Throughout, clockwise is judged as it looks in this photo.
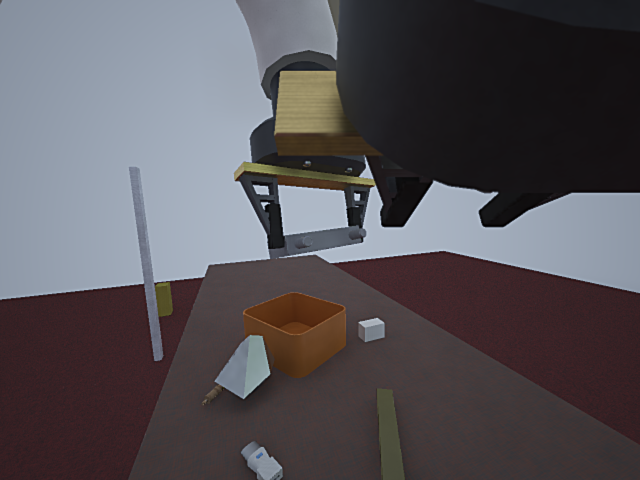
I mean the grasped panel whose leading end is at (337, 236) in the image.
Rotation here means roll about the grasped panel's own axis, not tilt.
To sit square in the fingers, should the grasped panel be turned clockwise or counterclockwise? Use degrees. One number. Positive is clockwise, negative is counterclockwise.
+5
